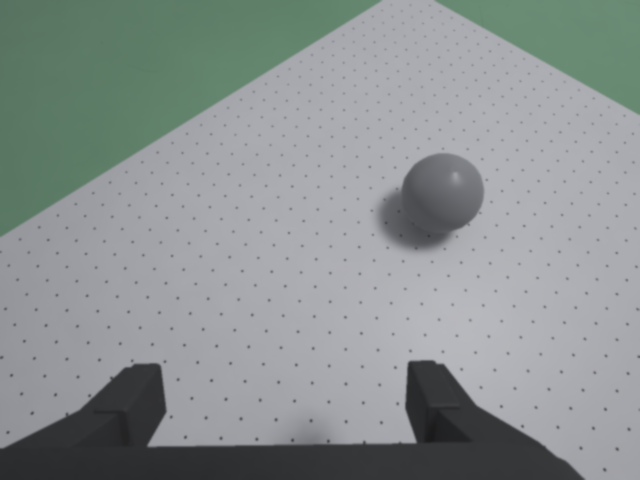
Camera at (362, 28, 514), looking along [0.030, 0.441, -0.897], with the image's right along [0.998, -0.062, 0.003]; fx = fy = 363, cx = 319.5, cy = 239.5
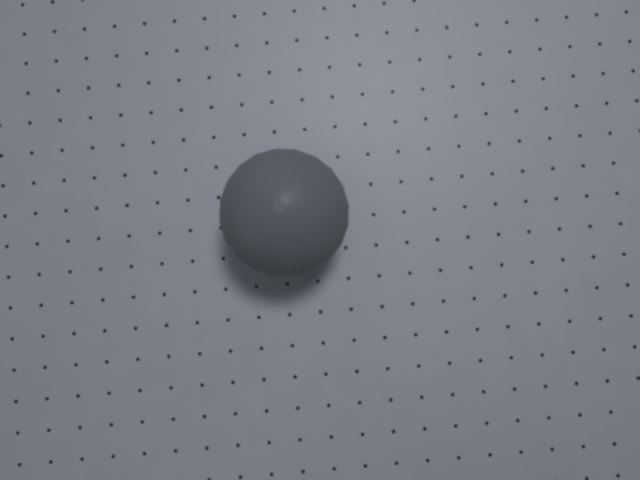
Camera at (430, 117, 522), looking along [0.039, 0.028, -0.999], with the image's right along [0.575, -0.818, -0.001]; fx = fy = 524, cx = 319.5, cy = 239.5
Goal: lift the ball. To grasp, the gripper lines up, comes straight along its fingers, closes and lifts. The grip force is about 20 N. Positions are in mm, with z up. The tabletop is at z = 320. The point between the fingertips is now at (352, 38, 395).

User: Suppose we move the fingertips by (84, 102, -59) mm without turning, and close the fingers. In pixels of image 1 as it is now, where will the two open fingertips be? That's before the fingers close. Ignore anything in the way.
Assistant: (372, 197) and (498, 196)

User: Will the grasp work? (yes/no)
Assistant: yes

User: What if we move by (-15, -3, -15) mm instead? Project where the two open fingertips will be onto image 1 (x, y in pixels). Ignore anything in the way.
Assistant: (135, 405) and (353, 402)

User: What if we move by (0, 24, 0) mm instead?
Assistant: (173, 310) and (393, 308)

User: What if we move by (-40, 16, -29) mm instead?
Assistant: (93, 357) and (281, 355)

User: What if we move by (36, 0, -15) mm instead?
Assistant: (288, 384) and (501, 382)

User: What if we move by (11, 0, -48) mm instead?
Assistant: (234, 395) and (407, 393)

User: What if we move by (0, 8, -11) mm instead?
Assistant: (180, 367) and (395, 364)
